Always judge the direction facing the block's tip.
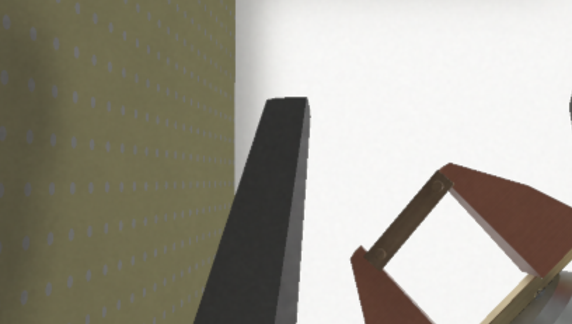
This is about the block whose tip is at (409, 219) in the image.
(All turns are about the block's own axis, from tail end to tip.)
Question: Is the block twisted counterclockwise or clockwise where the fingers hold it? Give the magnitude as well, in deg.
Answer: counterclockwise, 6°
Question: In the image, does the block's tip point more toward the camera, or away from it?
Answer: toward
